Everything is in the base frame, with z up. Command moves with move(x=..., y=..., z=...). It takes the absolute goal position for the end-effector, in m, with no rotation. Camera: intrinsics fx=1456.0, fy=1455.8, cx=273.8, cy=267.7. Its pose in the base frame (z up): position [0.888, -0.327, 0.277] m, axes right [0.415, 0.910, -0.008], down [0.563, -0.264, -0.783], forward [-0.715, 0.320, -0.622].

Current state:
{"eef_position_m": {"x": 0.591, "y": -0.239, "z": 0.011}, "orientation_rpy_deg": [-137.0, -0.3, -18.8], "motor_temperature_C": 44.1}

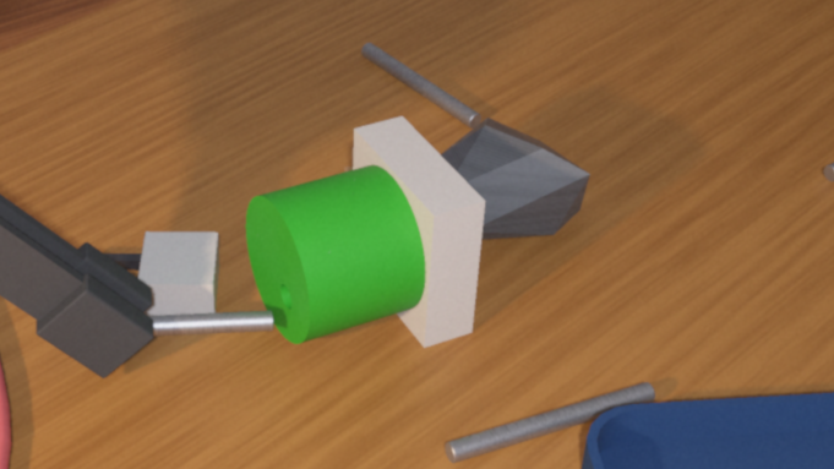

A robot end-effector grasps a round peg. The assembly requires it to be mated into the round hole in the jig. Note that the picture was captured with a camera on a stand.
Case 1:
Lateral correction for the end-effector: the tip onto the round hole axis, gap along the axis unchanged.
move(x=0.590, y=-0.239, z=0.018)
